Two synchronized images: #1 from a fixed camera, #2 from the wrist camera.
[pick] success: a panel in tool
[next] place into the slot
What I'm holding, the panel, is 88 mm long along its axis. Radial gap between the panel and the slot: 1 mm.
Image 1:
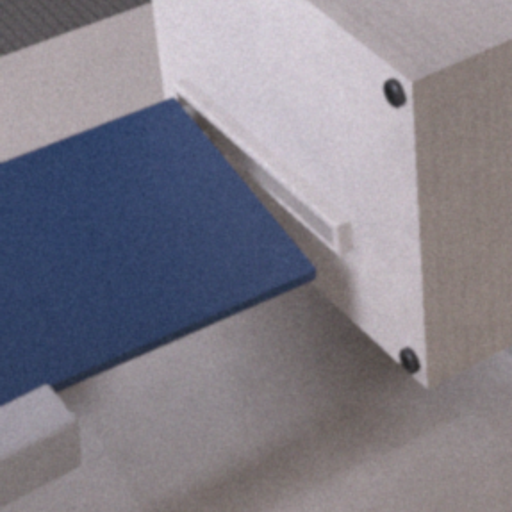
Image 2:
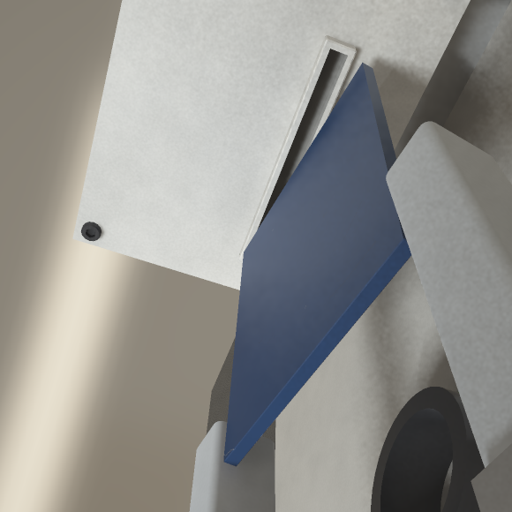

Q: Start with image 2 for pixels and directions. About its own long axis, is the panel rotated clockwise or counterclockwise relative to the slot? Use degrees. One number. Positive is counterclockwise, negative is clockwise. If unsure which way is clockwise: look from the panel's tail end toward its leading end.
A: -9
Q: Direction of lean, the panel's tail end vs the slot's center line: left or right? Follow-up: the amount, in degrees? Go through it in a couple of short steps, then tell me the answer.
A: Leading end at (301, 169)
50 mm back along its center line: (304, 264)
If it were straight, that would be at (307, 257)
The difference has a component of 3.6 px left
At about 4.16 px/mm, that's 3.6 / 4.16 = 0.9 mm
Its tail end leans asin(0.9 / 50) = 1° that way, so its leading end points right
Answer: 1 deg left
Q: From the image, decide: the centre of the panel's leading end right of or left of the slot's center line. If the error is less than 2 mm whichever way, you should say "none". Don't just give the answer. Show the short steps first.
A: Leading end at (301, 169), slot at (291, 167)
Gap along the axis ≈ 4.1 mm
Pushed straight in, it lands at (301, 163)
Its miss has a component of 9.9 px right
Scale that way ≈ 3.31 px/mm
Offset = 9.9 / 3.31 = 3.0 mm
Answer: Right
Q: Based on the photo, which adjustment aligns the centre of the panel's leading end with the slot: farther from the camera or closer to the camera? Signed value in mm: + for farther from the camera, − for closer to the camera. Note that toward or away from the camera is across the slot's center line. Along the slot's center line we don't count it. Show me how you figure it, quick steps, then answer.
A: Image 2: leading end at (301, 169), slot at (291, 167)
Image 1: leading end at (243, 184), slot at (252, 166)
Let g be the gap along the axis, d the offset away from image 2's camera, and s the offset to the right in image 2
s ≈ 3.0 mm
In image 2 it looks 0.7 mm out along the axis: 0.41 g + 0.91 d - 0.02 s = 0.7
In image 1 it looks 3.7 mm out along the axis: 0.92 g + 0.37 d + 0.1 s = 3.7
Solving: g = 4.1 mm, d = -1.0 mm
Answer: 1.0
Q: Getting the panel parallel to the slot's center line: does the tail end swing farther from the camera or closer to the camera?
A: Closer
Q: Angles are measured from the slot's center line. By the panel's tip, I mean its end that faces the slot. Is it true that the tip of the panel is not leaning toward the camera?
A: No
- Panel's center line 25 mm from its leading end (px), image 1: (150, 222)
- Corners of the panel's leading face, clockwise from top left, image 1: (174, 96), (317, 269), (317, 278), (174, 106)
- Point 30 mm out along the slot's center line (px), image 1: (143, 213)
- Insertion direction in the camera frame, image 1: [0.79, -0.37, 0.50]
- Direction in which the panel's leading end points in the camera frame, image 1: [0.81, -0.35, 0.47]
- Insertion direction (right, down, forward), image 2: [0.02, -0.63, 0.78]
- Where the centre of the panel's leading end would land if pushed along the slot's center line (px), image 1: (257, 178)
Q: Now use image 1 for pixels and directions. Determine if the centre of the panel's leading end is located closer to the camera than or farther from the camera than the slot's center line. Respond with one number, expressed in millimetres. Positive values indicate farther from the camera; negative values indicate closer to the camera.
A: -0.2
